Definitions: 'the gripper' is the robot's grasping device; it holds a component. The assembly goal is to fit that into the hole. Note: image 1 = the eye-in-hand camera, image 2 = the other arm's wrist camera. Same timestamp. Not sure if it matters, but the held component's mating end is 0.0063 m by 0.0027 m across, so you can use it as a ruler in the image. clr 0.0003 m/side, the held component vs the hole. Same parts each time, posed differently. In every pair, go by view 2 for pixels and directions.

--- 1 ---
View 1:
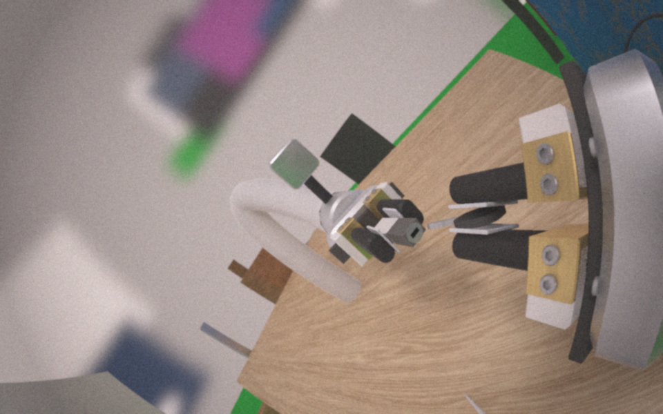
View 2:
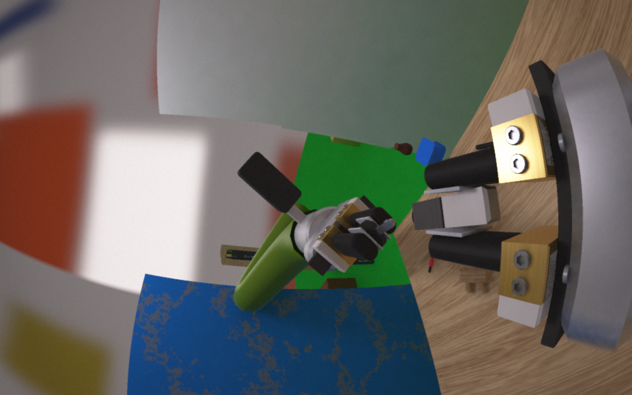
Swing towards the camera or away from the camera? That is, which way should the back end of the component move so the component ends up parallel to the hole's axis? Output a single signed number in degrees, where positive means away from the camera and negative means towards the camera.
-2
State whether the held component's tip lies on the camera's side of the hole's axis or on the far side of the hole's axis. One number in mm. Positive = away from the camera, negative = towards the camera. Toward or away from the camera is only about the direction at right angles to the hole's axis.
-6.1
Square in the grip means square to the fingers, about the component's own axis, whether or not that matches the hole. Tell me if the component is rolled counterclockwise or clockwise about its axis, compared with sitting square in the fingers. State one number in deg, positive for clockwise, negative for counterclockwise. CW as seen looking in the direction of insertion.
-14
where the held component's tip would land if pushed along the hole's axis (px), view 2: (412, 218)
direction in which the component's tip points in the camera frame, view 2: [0.18, -0.39, -0.90]
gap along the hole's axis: 19.2 mm

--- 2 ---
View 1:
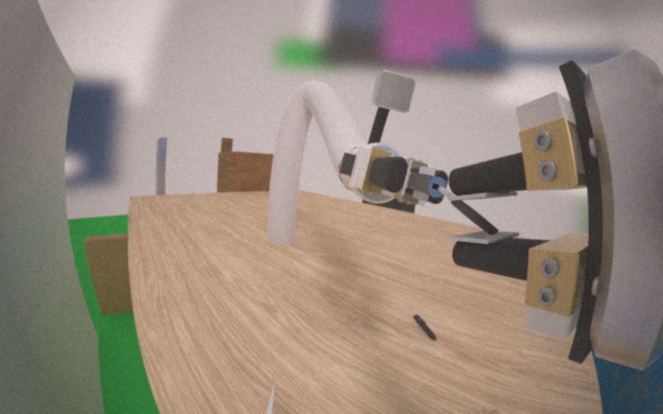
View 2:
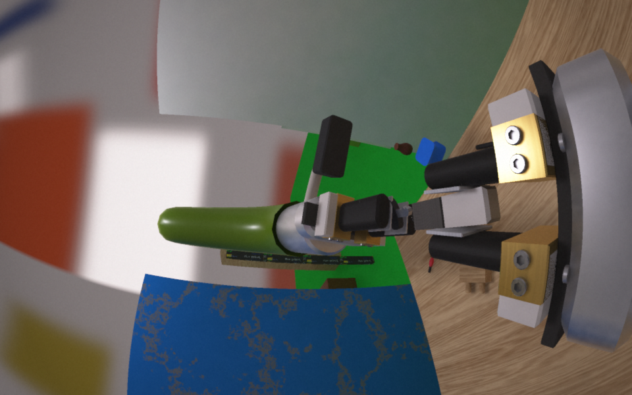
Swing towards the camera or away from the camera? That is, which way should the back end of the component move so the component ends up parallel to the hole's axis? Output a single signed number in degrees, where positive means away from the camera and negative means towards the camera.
-15
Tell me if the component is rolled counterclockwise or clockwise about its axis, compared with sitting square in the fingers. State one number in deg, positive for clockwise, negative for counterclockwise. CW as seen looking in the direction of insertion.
30
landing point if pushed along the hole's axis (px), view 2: (419, 207)
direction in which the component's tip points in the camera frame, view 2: [-0.01, -0.14, -0.99]
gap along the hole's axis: 8.9 mm
